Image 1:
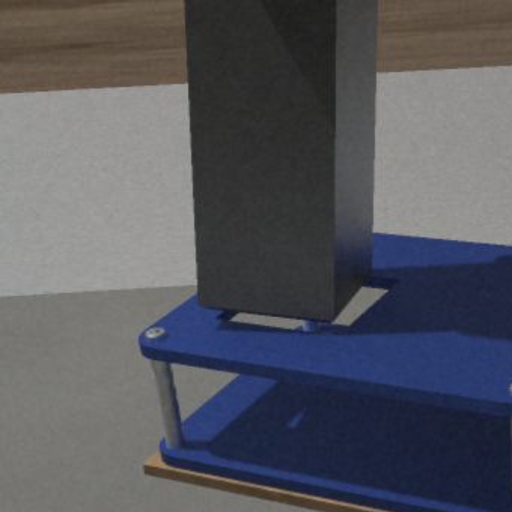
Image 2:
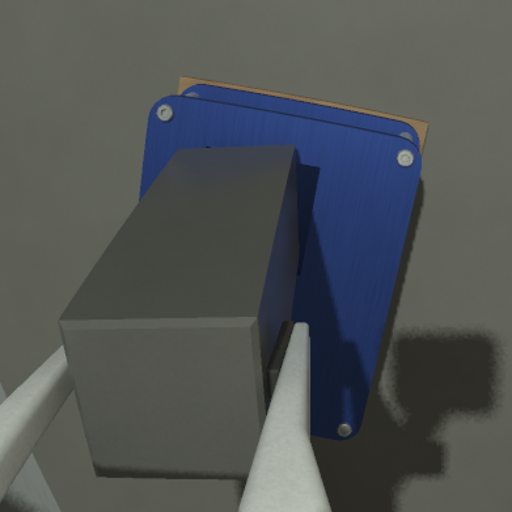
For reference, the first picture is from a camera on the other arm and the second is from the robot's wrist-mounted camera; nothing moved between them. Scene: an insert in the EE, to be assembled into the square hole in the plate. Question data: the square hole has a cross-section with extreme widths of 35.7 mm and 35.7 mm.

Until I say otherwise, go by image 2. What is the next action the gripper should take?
Tilt the insert's tail end 4 degrees left and 5 degrees up in the image, pivoting on its tip. Turn it 11 degrees clockwise, as seen from its tail end. Move the insert 3.5 mm right and 4.3 mm down in the image. Then push it straight in.
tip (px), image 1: [288, 293]
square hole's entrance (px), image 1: [309, 298]
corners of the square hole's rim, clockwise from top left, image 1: [214, 318], [283, 266], [400, 279], [337, 335]
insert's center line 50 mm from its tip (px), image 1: [285, 96]
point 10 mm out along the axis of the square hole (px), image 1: [304, 262]
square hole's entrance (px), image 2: [253, 211]
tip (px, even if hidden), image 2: [240, 200]
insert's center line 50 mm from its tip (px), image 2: [214, 269]
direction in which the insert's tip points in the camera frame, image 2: [-0.03, -0.50, 0.87]
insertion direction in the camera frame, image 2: [0.05, -0.42, 0.91]
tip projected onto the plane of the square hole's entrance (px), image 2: [241, 198]
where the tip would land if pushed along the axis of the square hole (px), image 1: [289, 303]
